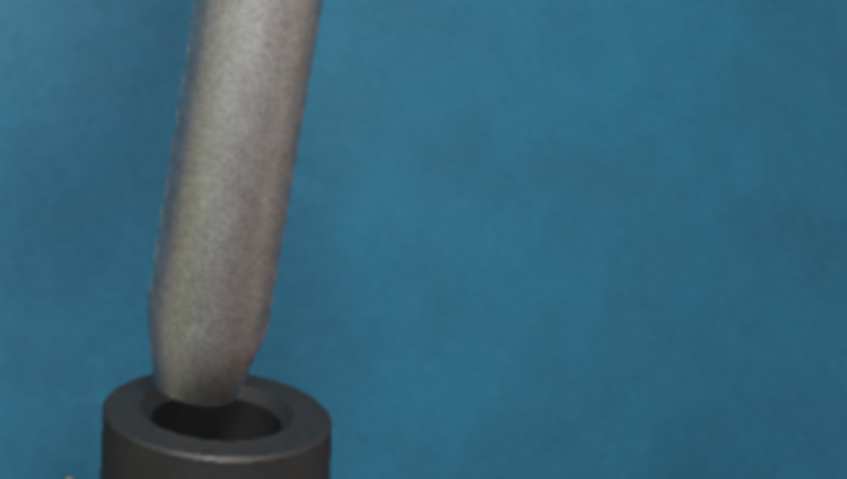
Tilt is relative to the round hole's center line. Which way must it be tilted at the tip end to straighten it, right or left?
right
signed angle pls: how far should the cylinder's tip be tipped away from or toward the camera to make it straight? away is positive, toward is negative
-3°
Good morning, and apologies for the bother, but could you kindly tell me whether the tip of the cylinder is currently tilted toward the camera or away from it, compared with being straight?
Away
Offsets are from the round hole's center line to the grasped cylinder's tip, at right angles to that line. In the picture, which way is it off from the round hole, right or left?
left
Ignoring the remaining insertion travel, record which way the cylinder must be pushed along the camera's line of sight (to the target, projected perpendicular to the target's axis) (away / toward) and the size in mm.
Away, 1 mm
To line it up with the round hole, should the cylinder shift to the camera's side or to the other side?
the other side
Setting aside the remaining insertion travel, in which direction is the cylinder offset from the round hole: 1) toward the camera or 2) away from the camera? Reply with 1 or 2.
1
